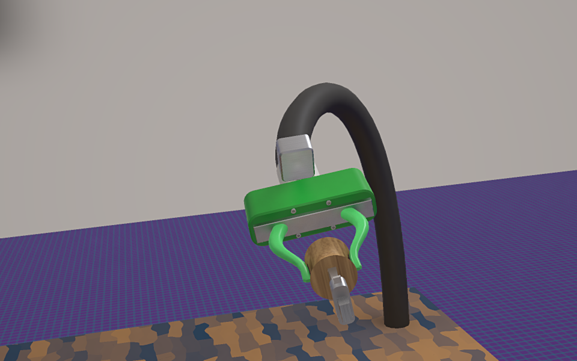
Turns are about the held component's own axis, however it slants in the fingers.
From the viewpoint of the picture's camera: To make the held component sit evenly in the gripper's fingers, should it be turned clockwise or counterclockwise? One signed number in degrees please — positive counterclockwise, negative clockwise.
-2
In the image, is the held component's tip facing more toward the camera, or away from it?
Toward
